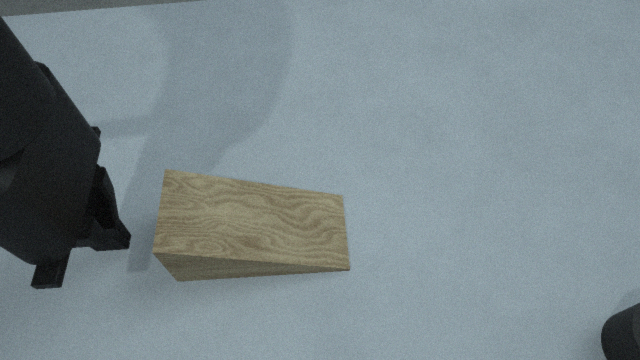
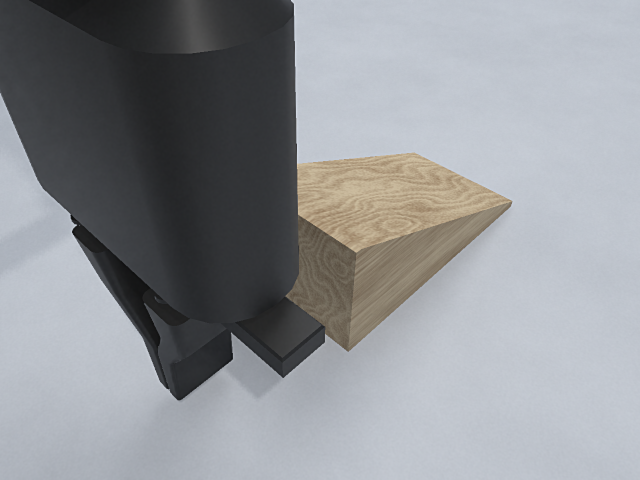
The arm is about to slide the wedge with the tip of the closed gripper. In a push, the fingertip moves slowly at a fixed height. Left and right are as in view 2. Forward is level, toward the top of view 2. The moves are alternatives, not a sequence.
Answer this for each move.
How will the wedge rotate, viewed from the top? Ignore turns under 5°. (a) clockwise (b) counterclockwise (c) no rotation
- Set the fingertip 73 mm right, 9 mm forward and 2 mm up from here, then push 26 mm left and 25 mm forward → a
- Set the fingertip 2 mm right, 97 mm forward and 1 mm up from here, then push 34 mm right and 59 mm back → b
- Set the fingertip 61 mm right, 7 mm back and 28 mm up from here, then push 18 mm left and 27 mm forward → a
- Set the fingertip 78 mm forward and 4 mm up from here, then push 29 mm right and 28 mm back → b
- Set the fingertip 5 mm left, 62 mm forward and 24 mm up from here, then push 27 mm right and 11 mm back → b
